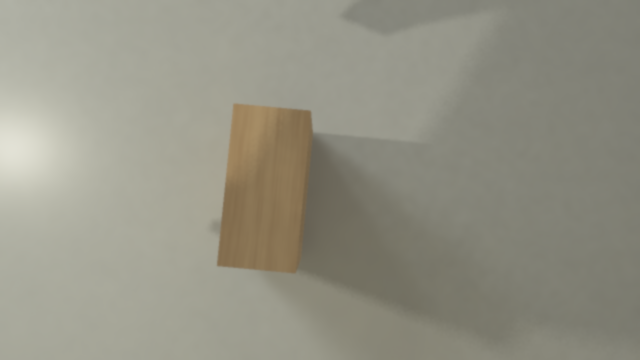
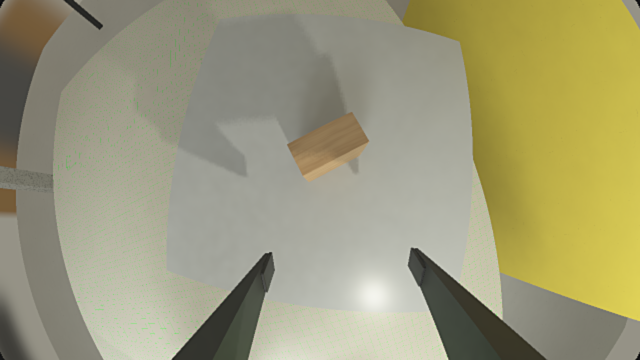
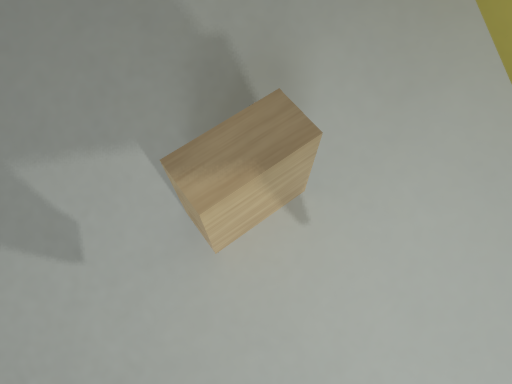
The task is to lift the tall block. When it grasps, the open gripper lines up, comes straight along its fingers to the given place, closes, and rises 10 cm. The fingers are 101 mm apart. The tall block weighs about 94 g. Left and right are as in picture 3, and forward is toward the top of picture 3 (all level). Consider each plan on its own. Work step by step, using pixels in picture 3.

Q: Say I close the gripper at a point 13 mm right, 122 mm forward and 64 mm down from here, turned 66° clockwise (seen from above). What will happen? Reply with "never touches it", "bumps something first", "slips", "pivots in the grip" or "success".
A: Open fingertips: (262, 68) and (374, 194)
Their height above the table: 44 mm
Way in: clear.
The fingers overlap it by 27 mm from their tips.
Width at the pads: 33 mm
Once gripped, the pads press on it head-on.
Weight: about 94 g
Center of mass: (244, 178)
The pads can hold that.
Answer: success

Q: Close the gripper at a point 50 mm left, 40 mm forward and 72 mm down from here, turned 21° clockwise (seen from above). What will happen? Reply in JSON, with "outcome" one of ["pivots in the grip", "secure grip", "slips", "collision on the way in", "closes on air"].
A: Open fingertips: (92, 258) and (295, 299)
Their height above the table: 36 mm
Way in: clear.
Between the pads: nothing. They close 15 mm to the side of it.
Answer: {"outcome": "closes on air"}
